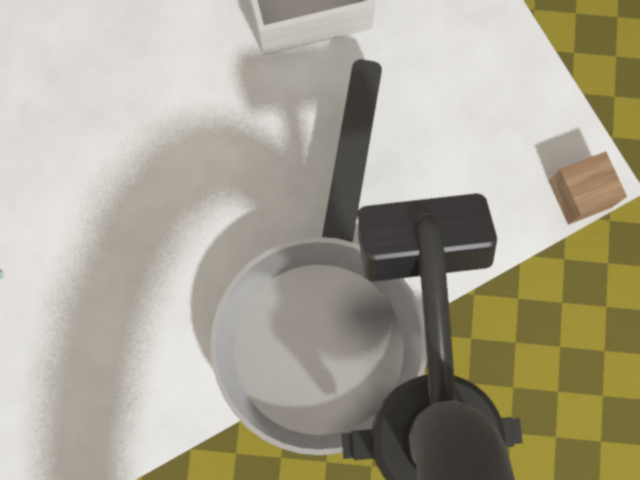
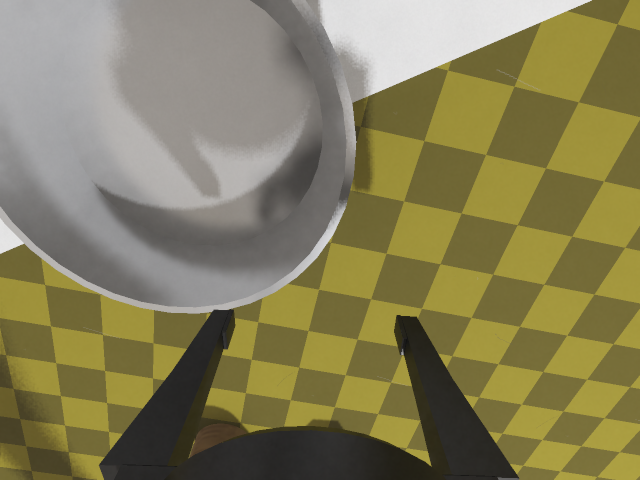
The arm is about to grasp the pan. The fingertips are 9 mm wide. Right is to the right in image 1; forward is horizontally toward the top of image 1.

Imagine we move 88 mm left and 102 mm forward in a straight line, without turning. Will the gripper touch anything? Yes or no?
No
